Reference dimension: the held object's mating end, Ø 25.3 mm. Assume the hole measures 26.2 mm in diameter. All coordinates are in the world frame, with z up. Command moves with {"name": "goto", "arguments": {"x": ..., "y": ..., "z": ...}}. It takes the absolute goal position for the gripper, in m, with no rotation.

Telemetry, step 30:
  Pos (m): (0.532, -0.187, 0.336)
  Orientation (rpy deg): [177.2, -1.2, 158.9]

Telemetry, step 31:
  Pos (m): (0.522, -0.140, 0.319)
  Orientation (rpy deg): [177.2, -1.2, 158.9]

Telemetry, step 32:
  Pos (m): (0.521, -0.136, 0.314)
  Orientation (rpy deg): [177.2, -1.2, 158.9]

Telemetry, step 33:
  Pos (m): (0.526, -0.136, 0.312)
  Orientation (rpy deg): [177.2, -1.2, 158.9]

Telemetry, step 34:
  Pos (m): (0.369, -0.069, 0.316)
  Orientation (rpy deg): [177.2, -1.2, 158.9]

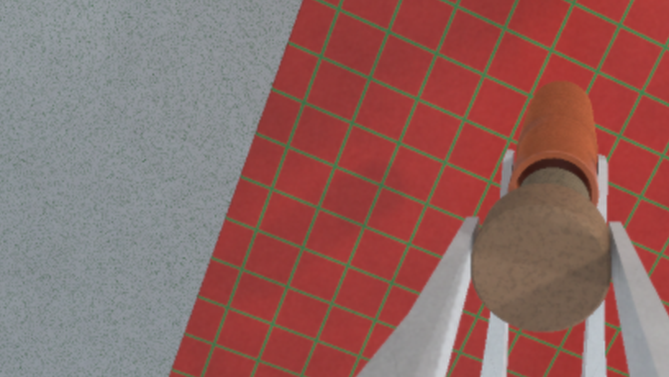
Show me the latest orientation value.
[177.2, -1.2, 158.9]
